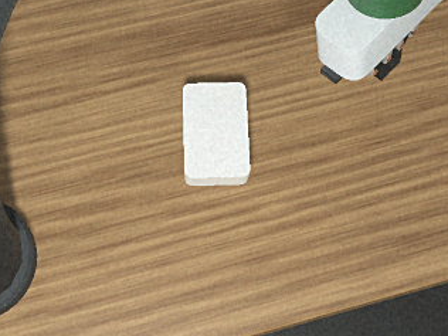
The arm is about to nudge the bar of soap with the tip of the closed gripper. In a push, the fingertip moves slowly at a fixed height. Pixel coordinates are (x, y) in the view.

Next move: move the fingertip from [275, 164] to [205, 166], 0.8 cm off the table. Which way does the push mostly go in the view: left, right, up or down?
left

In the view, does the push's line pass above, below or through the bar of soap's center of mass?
Below it

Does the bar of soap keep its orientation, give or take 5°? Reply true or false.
false
